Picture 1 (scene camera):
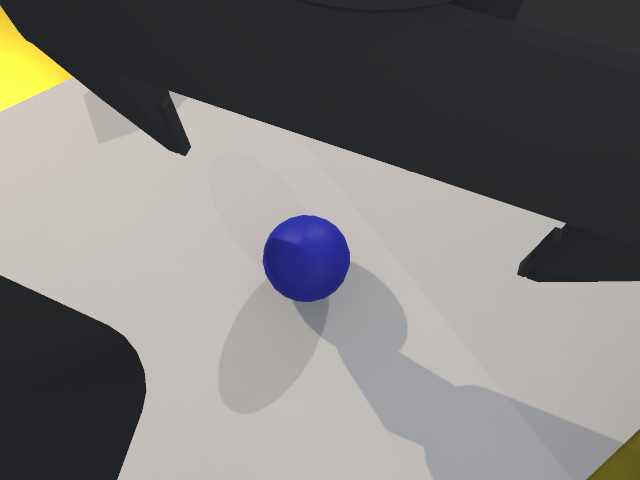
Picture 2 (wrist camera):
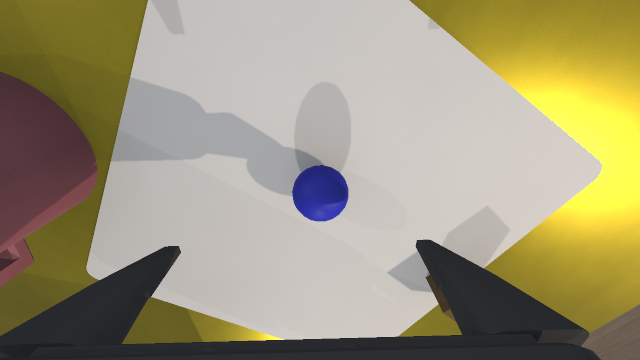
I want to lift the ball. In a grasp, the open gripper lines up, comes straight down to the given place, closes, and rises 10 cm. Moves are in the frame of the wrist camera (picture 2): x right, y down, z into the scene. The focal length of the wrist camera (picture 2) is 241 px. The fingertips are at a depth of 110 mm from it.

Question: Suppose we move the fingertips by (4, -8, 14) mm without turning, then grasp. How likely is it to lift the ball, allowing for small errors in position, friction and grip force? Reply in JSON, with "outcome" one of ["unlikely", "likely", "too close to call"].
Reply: {"outcome": "unlikely"}
